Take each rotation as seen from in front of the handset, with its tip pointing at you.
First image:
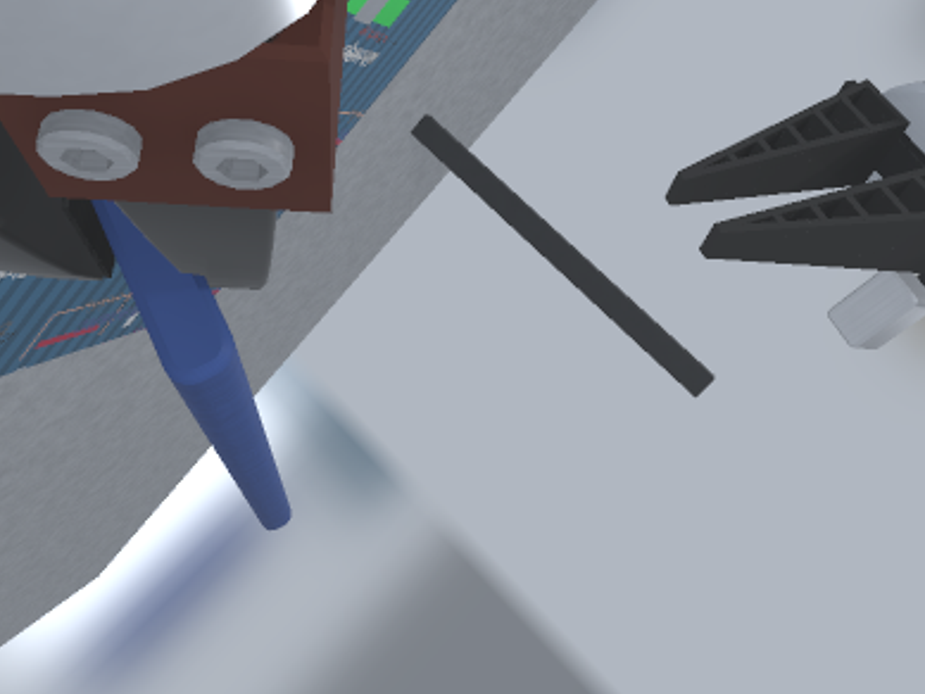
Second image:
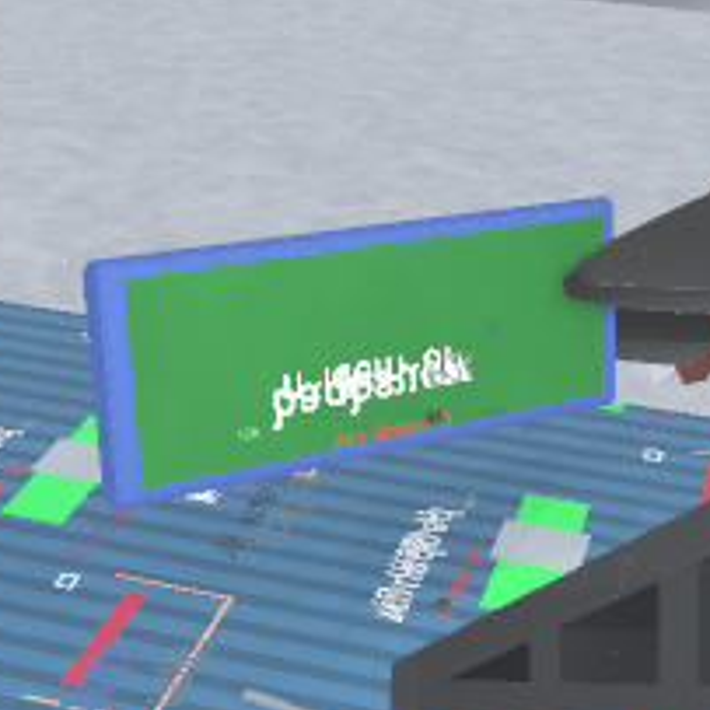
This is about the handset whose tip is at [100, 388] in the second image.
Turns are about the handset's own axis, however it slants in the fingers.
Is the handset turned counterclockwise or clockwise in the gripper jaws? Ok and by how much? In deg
clockwise, 31°

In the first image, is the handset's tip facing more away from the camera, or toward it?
away
